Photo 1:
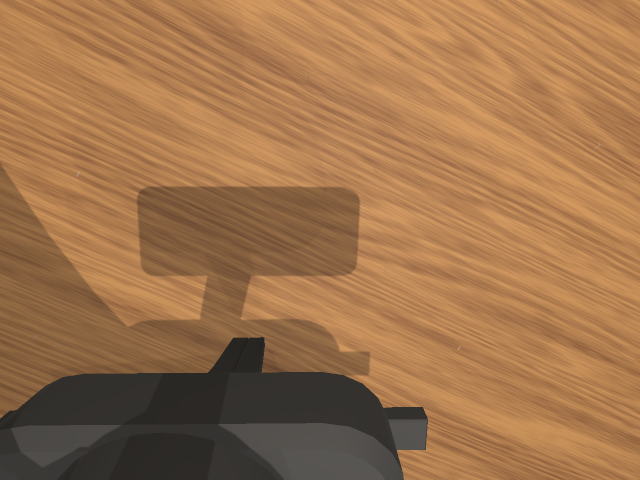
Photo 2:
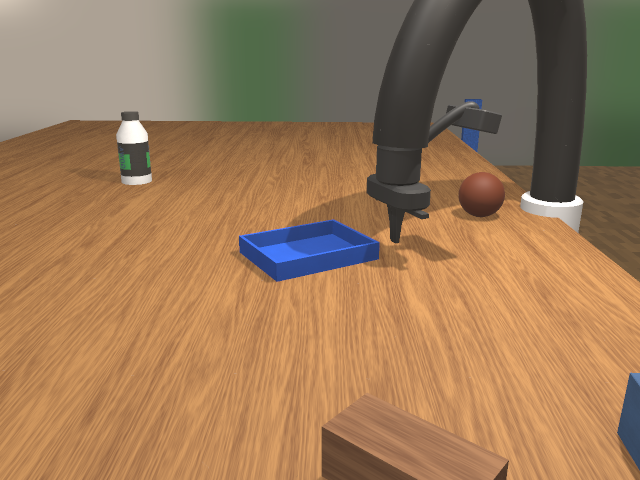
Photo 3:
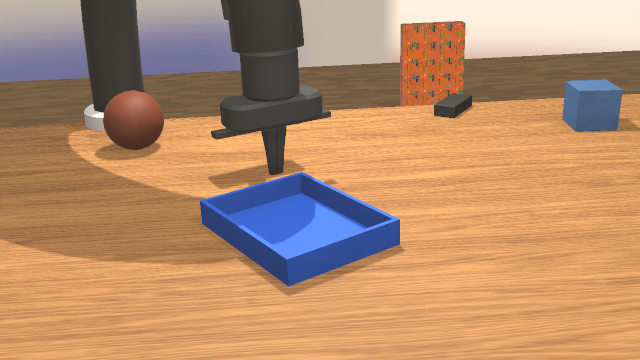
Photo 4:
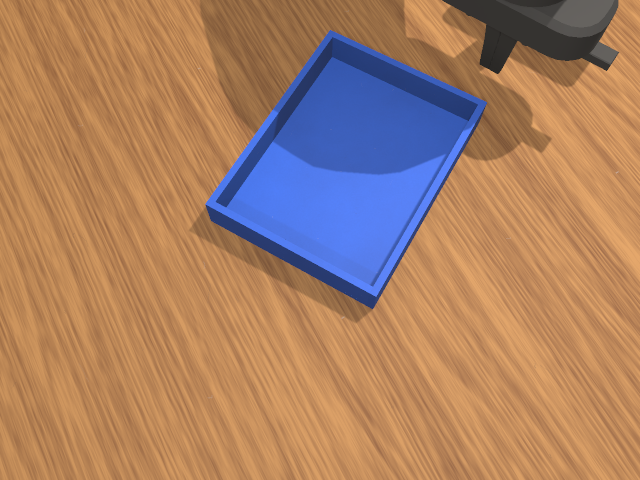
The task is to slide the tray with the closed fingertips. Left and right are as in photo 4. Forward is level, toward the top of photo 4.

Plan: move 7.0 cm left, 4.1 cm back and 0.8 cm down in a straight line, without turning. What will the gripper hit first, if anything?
The tray
